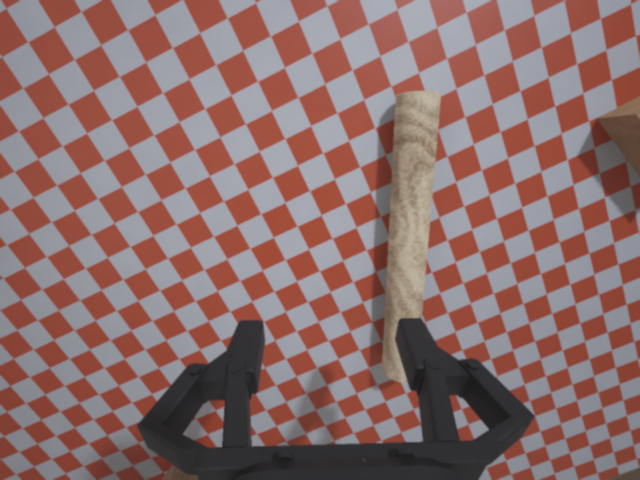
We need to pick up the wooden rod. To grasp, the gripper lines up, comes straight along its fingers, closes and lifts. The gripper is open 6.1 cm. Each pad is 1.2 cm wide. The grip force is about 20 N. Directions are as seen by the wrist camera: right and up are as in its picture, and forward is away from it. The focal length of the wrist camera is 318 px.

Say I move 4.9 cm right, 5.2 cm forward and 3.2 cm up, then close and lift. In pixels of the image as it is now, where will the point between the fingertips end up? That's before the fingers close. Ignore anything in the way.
(407, 255)

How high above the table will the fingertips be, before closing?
1.4 cm

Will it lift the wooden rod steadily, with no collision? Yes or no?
Yes

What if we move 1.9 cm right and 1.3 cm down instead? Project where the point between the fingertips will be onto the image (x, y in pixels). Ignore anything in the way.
(372, 358)

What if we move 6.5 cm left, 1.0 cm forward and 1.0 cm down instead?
(198, 344)
